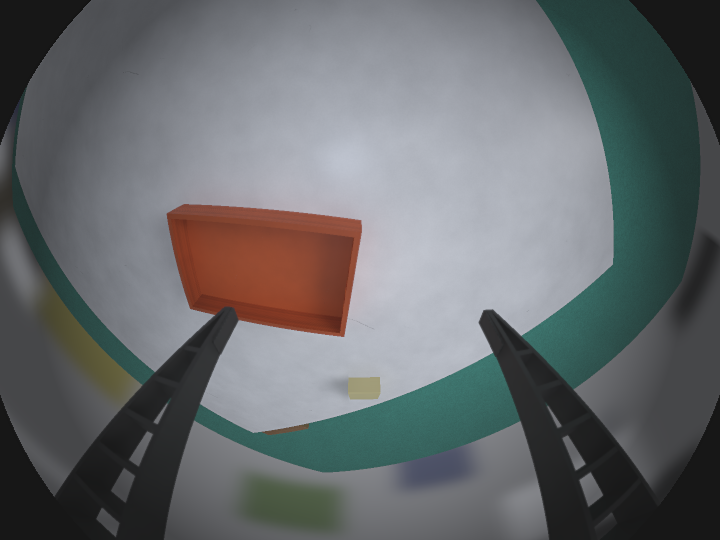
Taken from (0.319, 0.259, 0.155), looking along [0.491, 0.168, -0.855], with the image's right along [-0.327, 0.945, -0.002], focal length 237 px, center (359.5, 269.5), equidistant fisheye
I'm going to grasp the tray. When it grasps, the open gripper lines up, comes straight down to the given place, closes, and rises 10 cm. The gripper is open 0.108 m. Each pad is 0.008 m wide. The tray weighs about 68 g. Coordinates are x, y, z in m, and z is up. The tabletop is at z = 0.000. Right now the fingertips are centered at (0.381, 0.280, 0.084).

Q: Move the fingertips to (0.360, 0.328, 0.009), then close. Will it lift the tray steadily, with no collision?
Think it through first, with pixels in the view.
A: Open fingertips: (357, 234) and (500, 240)
Their height above the table: 0.009 m
Way in: a finger hits the tray at (354, 237).
Answer: No
